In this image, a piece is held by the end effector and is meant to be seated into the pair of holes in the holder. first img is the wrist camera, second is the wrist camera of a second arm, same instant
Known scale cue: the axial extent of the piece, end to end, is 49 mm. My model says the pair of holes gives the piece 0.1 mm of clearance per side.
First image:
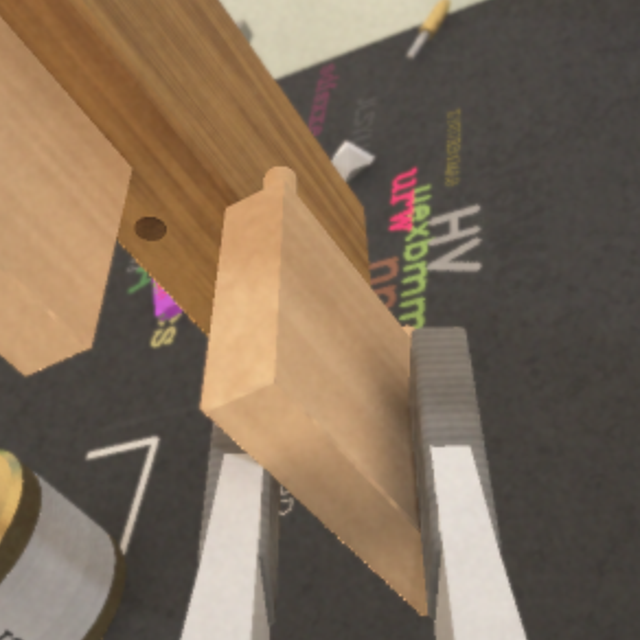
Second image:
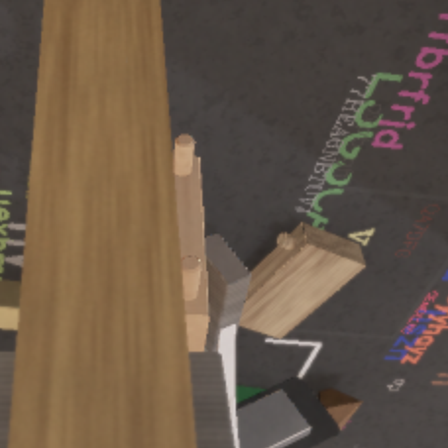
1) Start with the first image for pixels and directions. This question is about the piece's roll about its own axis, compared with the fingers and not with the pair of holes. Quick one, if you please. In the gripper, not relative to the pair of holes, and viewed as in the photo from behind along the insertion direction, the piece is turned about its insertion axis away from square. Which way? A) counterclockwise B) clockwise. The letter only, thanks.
A
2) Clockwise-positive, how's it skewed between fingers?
-30°
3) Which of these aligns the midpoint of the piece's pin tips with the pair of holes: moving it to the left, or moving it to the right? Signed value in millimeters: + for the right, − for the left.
-21.7
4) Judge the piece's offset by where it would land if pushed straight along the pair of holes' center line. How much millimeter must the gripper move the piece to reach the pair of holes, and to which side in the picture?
21.7 mm to the left
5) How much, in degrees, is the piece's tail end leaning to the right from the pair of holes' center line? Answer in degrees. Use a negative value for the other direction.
-1
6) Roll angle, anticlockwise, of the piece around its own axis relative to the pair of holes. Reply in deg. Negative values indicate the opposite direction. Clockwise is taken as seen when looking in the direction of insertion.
+2
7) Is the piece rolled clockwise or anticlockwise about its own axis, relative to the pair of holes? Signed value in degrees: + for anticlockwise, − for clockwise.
+2
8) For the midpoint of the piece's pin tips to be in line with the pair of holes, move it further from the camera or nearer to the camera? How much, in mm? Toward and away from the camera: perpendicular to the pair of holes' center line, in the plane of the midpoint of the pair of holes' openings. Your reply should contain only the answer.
further, 11.5 mm
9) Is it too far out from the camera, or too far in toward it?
Too far in toward the camera, 11.5 mm.
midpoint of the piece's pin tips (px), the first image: (347, 260)
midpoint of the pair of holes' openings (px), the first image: (220, 306)
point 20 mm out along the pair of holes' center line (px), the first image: (212, 396)
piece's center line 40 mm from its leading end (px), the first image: (355, 457)
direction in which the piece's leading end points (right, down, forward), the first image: [-0.04, -0.59, 0.80]
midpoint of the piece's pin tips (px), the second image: (187, 196)
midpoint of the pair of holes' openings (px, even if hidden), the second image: (83, 198)
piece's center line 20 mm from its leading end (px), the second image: (181, 252)
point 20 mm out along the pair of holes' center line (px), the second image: (85, 253)
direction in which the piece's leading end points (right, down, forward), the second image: [0.01, -0.67, -0.74]
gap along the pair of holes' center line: 0.7 mm
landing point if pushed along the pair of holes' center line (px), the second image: (188, 194)
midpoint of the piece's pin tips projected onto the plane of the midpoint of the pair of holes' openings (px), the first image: (347, 257)
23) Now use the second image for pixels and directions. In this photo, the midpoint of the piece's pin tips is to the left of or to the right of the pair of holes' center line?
right
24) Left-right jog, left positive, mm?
24.4 mm
